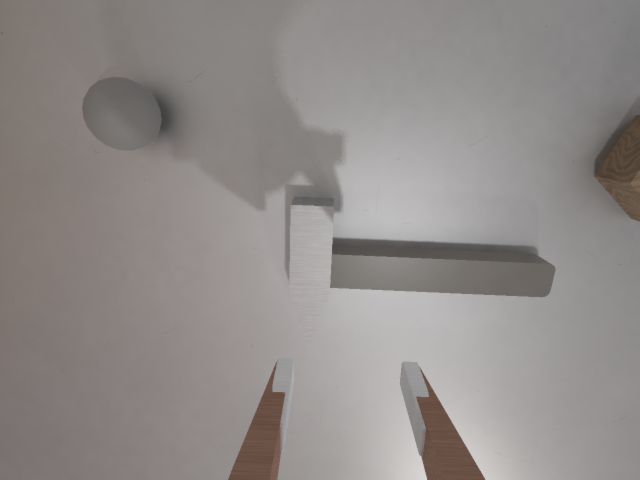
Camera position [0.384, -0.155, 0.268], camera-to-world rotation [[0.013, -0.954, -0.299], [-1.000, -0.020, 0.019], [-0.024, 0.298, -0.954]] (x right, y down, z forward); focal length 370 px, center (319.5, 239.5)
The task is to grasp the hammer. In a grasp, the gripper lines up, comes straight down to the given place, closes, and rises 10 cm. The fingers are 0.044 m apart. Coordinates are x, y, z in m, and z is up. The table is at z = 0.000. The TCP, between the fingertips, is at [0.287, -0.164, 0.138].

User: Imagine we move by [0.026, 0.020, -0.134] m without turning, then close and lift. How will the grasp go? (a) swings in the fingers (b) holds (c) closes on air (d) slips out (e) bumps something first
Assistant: b
